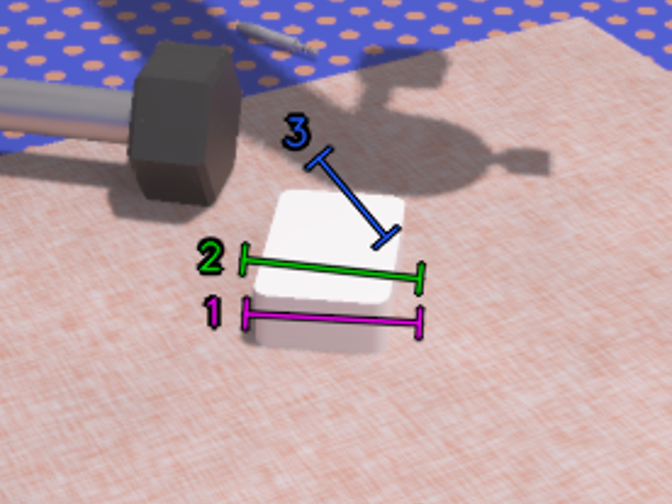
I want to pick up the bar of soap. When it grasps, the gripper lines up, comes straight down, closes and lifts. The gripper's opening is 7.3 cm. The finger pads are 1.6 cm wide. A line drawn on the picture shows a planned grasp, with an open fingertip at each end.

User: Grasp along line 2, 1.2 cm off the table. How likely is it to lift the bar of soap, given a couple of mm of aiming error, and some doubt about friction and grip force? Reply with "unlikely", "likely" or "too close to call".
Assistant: likely
